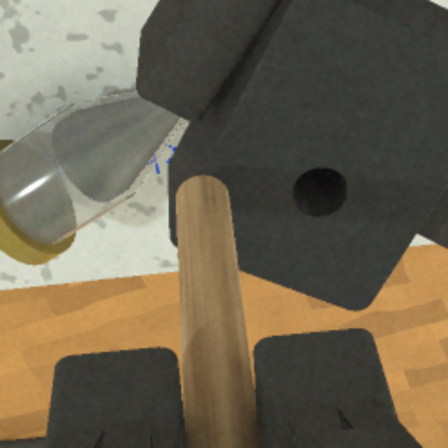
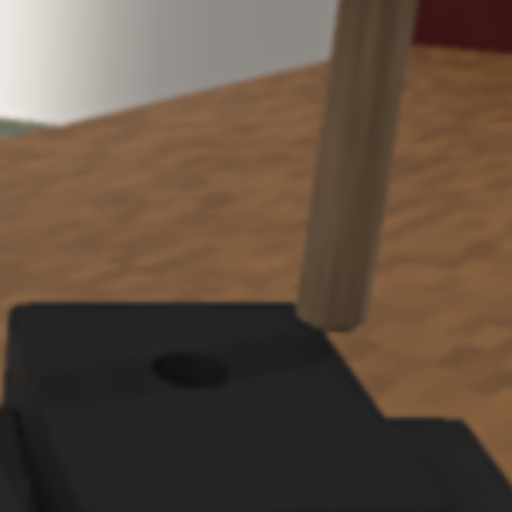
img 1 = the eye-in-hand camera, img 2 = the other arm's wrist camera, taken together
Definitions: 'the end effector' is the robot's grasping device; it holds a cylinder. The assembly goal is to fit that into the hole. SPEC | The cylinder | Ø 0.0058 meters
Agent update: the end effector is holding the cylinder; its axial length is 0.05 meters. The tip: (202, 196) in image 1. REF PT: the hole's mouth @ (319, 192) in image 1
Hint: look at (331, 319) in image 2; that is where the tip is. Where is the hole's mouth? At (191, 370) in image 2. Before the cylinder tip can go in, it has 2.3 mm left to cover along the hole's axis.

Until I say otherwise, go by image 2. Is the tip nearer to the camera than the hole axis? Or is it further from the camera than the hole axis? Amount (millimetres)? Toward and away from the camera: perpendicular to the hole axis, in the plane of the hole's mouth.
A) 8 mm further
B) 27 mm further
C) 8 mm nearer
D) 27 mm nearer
A
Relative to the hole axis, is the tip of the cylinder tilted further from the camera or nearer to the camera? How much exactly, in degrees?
0 degrees
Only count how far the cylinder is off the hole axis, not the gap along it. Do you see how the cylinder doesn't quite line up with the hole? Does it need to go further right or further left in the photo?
It needs to go further left.
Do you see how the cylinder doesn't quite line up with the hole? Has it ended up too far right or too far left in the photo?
It's ended up too far right.
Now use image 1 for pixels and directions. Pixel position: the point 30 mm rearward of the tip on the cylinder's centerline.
(217, 379)
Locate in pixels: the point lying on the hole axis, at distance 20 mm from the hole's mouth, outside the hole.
(350, 298)
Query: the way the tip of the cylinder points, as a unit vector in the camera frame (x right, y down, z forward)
[-0.09, -0.46, 0.89]
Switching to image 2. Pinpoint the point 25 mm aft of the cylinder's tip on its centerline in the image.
(373, 27)
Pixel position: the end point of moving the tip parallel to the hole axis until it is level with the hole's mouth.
(327, 344)
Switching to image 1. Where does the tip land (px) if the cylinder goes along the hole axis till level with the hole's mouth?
(201, 186)
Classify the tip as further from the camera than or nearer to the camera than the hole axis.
Nearer
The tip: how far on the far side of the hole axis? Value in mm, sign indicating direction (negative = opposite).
-4
